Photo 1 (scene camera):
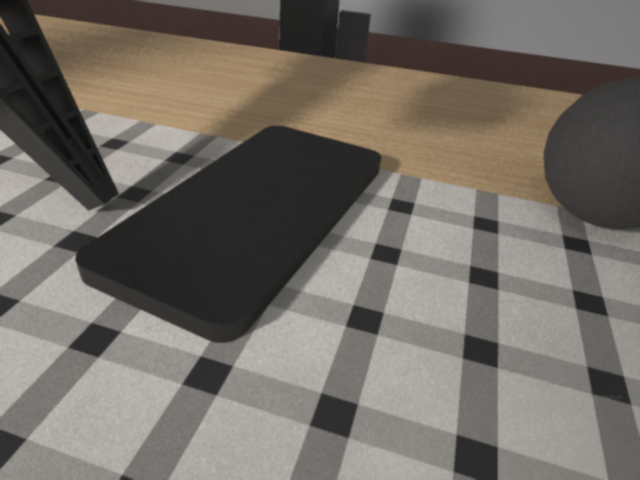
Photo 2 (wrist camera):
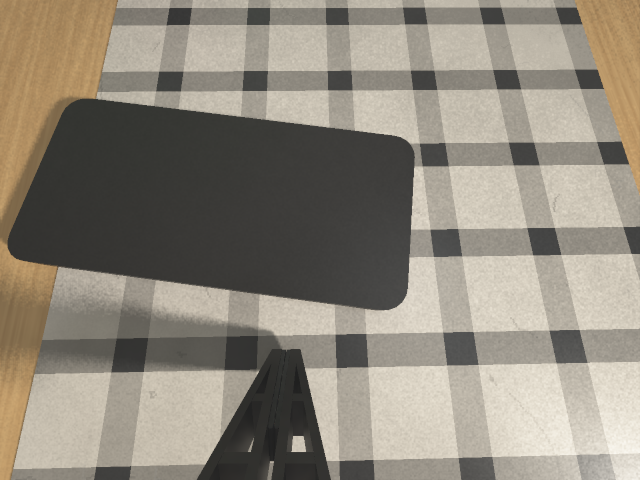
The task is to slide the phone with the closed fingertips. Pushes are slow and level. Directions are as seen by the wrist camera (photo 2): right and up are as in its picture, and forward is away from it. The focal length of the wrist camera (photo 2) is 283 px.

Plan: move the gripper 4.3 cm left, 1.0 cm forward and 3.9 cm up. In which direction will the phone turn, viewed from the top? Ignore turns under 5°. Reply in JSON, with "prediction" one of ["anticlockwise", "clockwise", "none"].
{"prediction": "clockwise"}

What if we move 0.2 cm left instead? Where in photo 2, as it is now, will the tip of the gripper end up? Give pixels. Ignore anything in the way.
(281, 362)

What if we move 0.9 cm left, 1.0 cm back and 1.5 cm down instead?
(253, 427)
